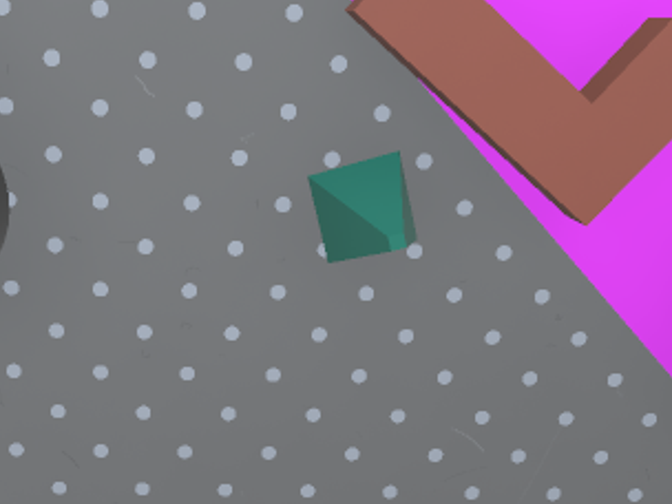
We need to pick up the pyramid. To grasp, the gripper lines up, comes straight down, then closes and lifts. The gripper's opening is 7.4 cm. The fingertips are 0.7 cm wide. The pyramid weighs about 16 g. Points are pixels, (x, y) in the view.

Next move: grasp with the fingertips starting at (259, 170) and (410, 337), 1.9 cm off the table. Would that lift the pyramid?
No
